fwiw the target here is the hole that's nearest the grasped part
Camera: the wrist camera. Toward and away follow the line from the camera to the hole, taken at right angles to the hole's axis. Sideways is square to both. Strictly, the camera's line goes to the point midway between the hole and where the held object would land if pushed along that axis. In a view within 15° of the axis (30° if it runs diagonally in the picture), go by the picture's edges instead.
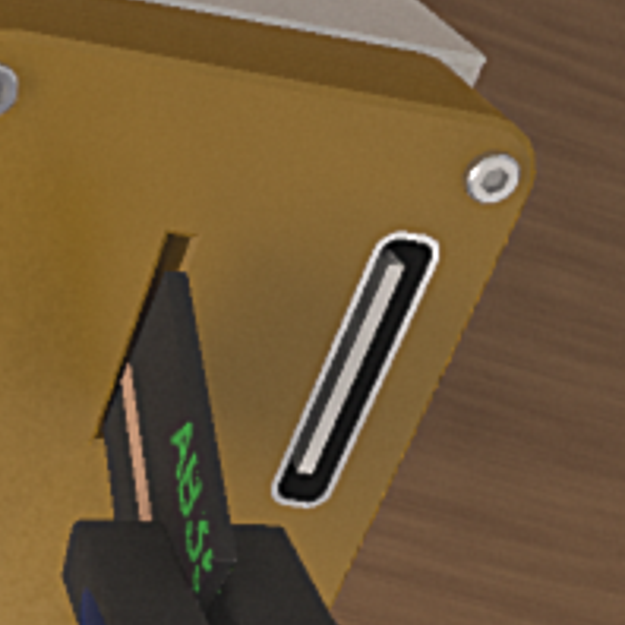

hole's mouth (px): (142, 344)
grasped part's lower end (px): (142, 353)
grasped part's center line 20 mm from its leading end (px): (167, 521)
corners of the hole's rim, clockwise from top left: (169, 236), (193, 239), (117, 444), (96, 441)
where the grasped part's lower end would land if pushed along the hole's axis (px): (124, 317)
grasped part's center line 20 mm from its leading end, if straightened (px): (196, 463)
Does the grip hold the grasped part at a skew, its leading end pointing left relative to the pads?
no
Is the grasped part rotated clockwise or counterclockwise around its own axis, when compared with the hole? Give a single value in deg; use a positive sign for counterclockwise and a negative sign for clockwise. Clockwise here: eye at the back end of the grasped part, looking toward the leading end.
7.2
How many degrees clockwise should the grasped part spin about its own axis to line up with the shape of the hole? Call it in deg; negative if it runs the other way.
7.2
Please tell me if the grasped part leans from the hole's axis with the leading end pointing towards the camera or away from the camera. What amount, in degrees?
towards, 16.6°
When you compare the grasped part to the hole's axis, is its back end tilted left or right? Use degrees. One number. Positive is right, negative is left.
-13.3
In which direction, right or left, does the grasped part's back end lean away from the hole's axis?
left
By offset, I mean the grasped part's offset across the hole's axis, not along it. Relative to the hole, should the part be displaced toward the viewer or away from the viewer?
Away from the viewer
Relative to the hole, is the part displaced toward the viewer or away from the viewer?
Toward the viewer
